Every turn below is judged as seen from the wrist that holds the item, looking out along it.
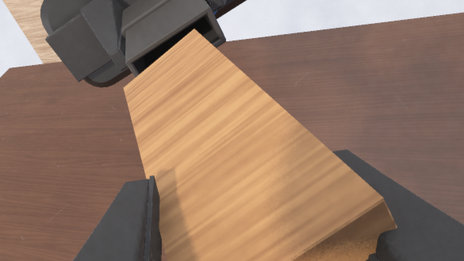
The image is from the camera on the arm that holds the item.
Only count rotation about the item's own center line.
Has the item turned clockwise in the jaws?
No
